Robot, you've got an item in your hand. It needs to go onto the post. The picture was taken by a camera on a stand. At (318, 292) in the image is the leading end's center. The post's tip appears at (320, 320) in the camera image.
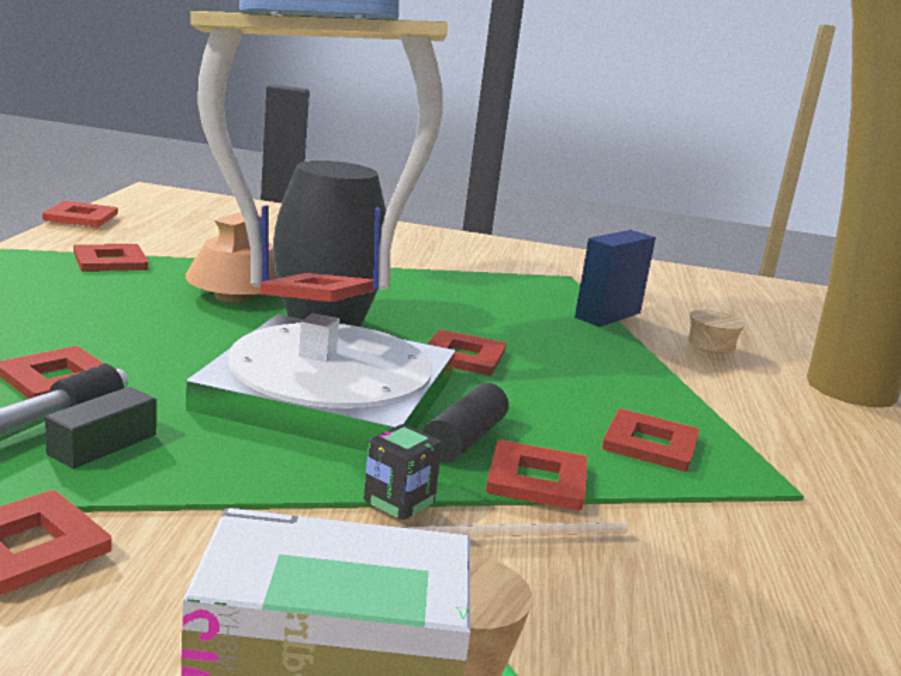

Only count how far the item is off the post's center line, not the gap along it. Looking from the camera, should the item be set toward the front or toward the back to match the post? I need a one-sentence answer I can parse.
It should be set toward the front.
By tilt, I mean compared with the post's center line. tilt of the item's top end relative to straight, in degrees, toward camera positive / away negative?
-9.8°
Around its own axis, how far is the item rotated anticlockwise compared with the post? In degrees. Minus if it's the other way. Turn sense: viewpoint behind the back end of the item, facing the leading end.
-11.1
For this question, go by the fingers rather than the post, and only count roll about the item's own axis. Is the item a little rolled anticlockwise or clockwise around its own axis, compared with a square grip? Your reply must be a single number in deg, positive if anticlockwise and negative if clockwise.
-28.2
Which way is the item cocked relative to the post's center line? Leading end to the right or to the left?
right
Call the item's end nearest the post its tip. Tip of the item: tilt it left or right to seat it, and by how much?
Left by 4.1°
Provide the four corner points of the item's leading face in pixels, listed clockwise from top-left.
(258, 293), (305, 283), (375, 290), (332, 302)
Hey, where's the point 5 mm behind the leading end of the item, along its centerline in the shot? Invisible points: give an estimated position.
(318, 281)
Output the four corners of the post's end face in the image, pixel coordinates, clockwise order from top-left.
(301, 321), (312, 313), (339, 318), (329, 327)
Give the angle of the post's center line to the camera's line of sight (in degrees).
69.5
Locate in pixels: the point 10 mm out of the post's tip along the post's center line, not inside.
(322, 299)
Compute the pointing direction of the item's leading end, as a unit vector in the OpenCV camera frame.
[-0.03, 0.98, 0.19]
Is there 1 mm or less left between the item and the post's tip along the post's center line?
no
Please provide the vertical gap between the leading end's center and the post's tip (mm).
11.2
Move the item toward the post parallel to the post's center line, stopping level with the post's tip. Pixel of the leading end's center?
(316, 315)
